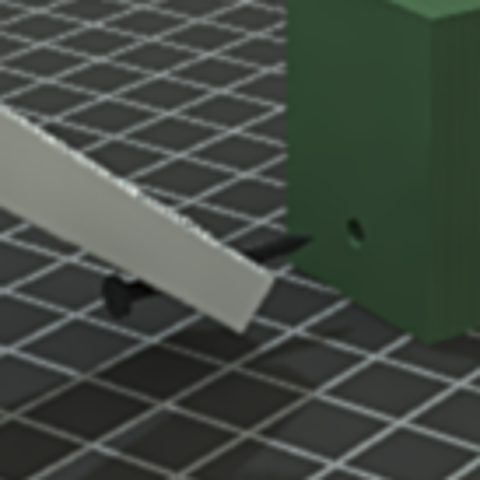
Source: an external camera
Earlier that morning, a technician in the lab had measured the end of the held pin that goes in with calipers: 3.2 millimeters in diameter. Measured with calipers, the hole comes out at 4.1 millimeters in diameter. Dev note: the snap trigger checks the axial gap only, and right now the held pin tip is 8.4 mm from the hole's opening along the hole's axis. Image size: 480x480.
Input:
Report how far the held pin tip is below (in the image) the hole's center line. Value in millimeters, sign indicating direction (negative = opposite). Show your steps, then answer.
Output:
Leading end at [313, 237], hole at [355, 232]
Gap along the axis ≈ 8.4 mm
Pushed straight in, it lands at [355, 225]
Its miss has a component of 6.3 px up in the image
Scale that way ≈ 6.04 px/mm
Offset = 6.3 / 6.04 = 1.0 mm
=> -1.0
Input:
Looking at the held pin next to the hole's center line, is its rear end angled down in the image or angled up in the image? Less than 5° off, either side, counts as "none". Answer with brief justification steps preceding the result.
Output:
Leading end at [313, 237]
30 mm back along its center line: [160, 283]
If it were straight, that would be at [156, 280]
The difference has a component of 3.8 px down in the image
At about 6.37 px/mm, that's 3.8 / 6.37 = 0.6 mm
Its rear end leans asin(0.6 / 30) = 1° that way, so its leading end points up in the image
=> none
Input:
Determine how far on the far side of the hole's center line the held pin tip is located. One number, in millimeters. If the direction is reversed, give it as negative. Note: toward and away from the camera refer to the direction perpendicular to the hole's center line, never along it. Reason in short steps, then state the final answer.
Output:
Leading end at [313, 237], hole at [355, 232]
Gap along the axis ≈ 8.4 mm
Pushed straight in, it lands at [355, 225]
Its miss has a component of 1.7 px towards the camera
Scale that way ≈ 3.21 px/mm
Offset = 1.7 / 3.21 = 0.5 mm
=> -0.5
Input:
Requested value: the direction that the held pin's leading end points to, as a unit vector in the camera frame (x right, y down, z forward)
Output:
[0.77, -0.18, 0.61]
